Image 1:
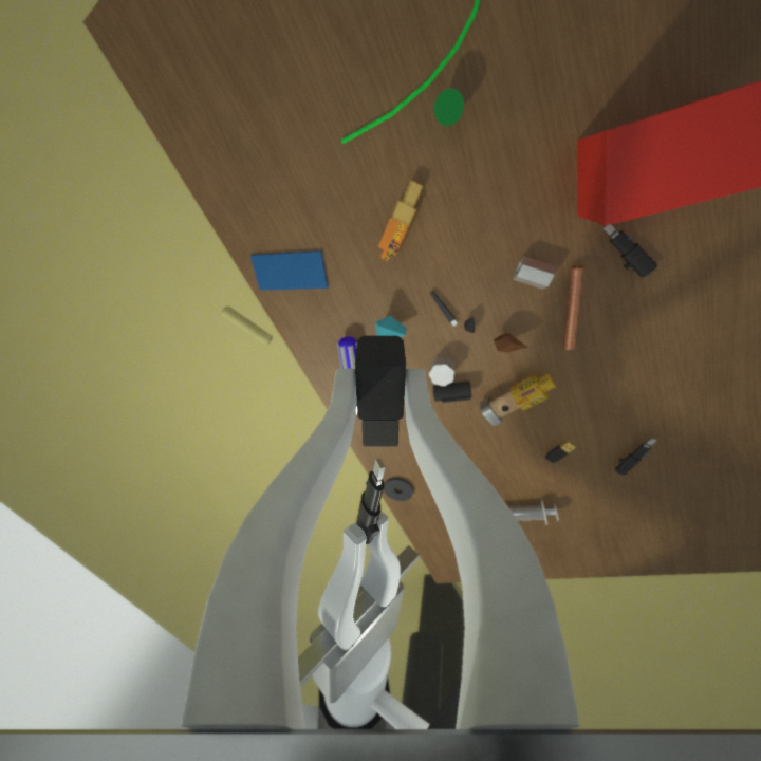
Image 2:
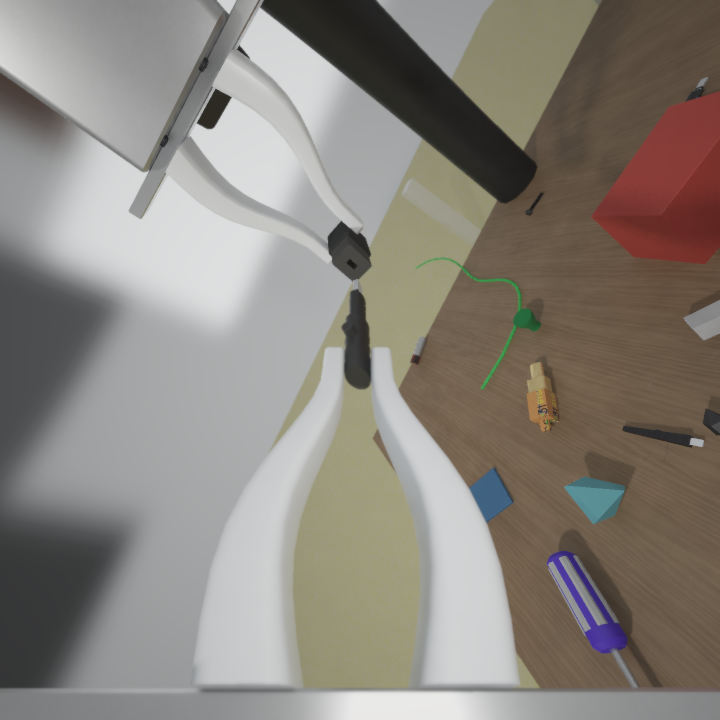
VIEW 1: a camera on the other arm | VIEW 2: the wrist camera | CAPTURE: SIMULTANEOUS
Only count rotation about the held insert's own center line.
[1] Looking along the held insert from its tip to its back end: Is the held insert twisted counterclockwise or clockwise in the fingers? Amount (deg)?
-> 22° clockwise
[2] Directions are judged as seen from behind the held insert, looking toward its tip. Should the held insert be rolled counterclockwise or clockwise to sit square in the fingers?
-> clockwise
